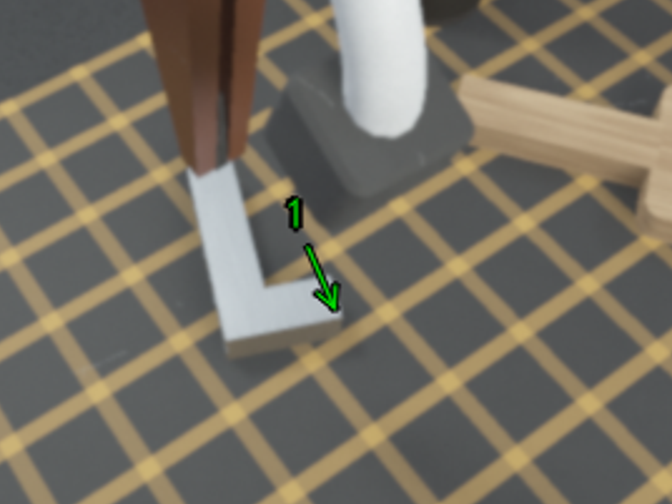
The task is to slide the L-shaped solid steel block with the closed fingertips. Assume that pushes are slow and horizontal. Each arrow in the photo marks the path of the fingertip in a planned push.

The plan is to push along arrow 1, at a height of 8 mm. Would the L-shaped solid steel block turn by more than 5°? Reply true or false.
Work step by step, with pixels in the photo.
The push goes from (307, 246) to (334, 307).
In the photo, it goes mostly down.
The center of mass is at (246, 269).
The push's line passes right of the center of mass.
Pushing down, right of the center of mass, turns it clockwise.
Answer: true
